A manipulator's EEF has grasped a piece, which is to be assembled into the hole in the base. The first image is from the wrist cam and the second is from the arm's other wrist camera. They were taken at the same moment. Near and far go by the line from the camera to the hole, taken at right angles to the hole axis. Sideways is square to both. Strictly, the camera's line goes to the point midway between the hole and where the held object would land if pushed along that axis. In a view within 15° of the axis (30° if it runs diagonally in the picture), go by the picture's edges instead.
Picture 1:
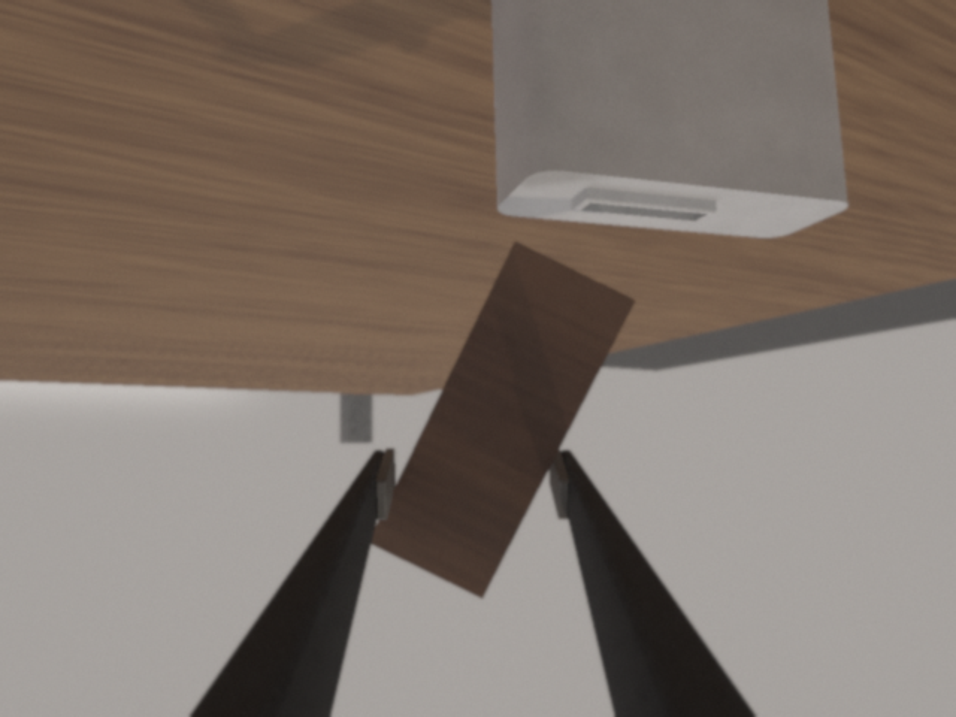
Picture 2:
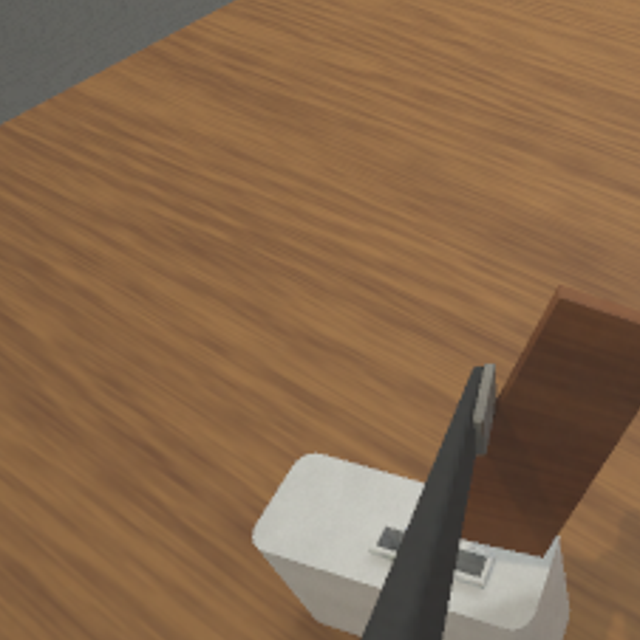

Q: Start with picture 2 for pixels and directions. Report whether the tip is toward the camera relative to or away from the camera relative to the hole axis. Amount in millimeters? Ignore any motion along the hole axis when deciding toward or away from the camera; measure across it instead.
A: 10.4 mm toward
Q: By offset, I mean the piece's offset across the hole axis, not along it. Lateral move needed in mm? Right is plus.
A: -14.2 mm
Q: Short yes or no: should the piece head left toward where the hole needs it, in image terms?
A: Yes
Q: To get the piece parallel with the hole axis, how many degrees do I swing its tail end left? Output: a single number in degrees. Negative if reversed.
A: 31
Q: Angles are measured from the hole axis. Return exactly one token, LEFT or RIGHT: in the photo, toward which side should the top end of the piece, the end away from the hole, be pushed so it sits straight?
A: LEFT
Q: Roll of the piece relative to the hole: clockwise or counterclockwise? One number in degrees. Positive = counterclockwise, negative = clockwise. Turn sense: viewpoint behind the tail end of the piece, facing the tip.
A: 18
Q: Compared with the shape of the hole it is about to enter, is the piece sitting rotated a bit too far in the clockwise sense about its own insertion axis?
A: No
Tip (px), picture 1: [574, 270]
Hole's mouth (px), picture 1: [644, 212]
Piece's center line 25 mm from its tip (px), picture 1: [525, 369]
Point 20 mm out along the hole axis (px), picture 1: [649, 296]
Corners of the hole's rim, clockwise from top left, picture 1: [579, 210], [590, 202], [708, 213], [695, 221]
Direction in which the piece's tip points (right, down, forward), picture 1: [0.44, -0.89, -0.11]
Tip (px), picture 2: [488, 537]
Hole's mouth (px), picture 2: [431, 551]
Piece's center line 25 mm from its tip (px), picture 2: [526, 473]
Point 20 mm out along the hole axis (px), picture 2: [417, 519]
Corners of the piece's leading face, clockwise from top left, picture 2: [432, 516], [542, 541], [542, 558], [430, 533]
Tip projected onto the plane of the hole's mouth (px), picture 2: [495, 559]
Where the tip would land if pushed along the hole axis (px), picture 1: [571, 209]
